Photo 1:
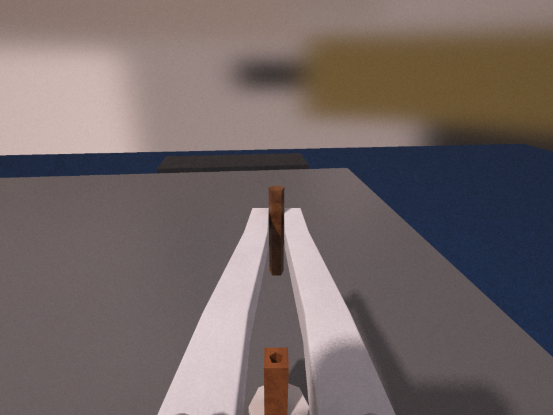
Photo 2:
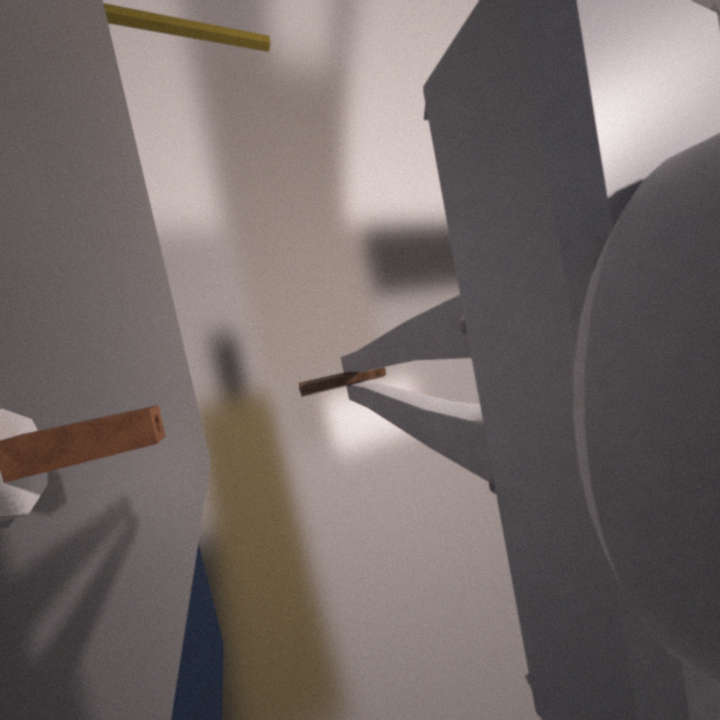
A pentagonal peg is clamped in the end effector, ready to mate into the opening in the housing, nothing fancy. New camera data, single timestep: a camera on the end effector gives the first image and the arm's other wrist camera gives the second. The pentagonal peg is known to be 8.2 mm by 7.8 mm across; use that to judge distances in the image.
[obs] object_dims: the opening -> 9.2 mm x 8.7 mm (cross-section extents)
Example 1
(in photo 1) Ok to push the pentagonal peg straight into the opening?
Yes. It's lined up and straight, so guide it straight in.
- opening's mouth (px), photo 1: (276, 357)
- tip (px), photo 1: (276, 272)
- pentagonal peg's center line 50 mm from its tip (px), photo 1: (276, 190)
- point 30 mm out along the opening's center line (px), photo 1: (276, 322)
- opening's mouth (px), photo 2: (158, 423)
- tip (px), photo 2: (300, 390)
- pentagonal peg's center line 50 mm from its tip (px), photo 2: (381, 370)
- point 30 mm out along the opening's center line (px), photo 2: (226, 407)
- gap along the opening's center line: 67.7 mm
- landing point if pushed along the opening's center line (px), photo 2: (157, 423)
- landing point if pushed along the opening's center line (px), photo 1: (275, 357)
